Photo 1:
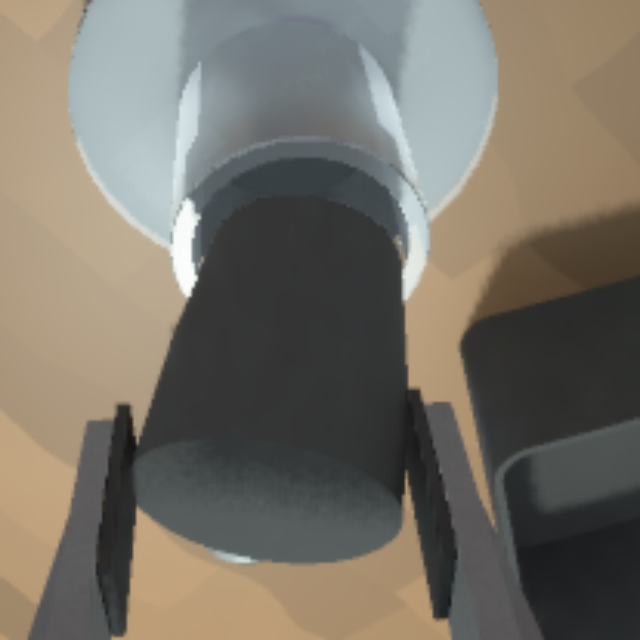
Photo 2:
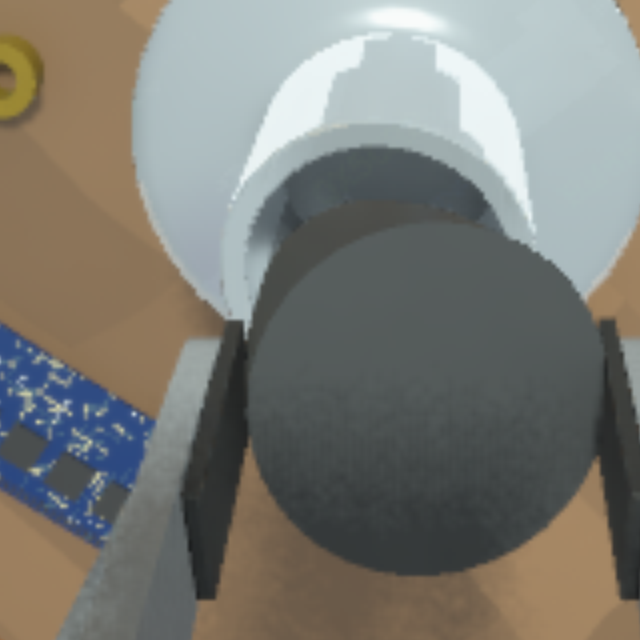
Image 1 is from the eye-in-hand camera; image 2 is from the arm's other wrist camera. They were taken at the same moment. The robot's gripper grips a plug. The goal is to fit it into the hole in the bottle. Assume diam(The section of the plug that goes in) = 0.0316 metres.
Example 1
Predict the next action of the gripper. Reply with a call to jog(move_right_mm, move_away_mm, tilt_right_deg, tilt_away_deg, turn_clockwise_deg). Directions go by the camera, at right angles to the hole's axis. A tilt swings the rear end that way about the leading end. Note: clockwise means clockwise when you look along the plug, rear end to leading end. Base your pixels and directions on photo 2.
jog(0.1, -2.6, -9, 15, 0)
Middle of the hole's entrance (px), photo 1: (300, 251)
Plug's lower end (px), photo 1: (306, 261)
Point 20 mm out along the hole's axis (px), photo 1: (310, 340)
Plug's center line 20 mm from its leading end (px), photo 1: (286, 379)
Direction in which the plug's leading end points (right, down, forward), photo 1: [0.17, -0.69, 0.70]
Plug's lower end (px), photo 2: (371, 313)
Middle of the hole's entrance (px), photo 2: (377, 272)
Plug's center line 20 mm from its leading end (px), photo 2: (399, 355)
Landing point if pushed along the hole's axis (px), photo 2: (374, 292)
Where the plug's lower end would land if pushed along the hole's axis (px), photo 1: (303, 237)
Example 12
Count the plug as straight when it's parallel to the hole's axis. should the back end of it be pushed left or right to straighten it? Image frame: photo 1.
right
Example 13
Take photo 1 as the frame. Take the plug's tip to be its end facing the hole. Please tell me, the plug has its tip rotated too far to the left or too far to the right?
Too far to the right.
